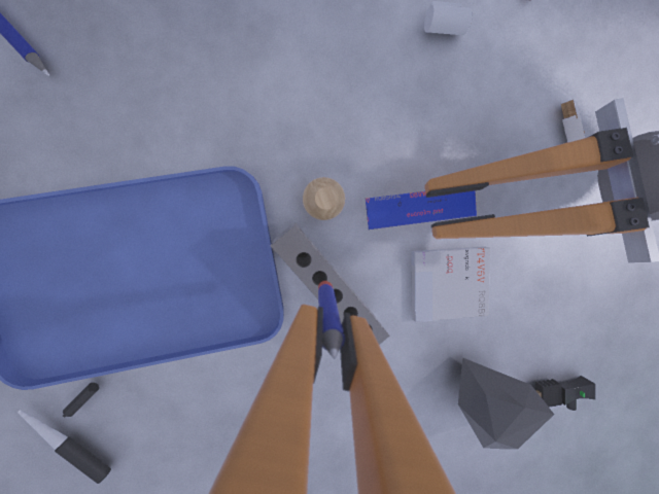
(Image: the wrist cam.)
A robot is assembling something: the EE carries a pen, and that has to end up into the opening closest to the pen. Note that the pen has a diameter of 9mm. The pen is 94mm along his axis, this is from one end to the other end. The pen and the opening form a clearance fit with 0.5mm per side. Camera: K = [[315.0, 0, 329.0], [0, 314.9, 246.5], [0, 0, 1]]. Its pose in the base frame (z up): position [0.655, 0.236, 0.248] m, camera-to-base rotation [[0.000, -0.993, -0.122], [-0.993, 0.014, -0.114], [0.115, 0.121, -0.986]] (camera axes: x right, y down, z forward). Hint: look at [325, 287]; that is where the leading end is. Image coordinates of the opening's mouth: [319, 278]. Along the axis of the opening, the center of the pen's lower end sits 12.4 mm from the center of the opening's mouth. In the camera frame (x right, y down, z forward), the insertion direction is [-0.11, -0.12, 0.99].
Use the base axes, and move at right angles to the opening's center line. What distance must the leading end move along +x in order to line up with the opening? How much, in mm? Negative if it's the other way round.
3.3
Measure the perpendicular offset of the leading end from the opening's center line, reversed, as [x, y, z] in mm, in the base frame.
[3.3, 2.3, 0.0]
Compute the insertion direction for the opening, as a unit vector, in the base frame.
[0.00, 0.00, -1.00]
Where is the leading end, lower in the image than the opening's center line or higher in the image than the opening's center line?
Lower
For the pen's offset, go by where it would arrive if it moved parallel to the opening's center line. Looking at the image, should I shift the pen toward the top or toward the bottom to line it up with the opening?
Shift it toward the top of the image.
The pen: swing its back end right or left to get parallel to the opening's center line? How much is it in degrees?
Right, 4 degrees
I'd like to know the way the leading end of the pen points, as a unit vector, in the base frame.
[-0.02, -0.07, -1.00]
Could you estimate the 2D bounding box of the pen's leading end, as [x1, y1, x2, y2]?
[319, 282, 331, 293]
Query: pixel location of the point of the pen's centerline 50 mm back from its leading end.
[328, 313]
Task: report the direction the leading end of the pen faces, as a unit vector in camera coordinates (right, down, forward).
[-0.04, -0.10, 0.99]
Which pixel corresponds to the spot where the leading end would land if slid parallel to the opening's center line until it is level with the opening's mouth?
[323, 283]
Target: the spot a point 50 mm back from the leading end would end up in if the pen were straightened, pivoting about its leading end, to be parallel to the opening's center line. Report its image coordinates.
[336, 315]
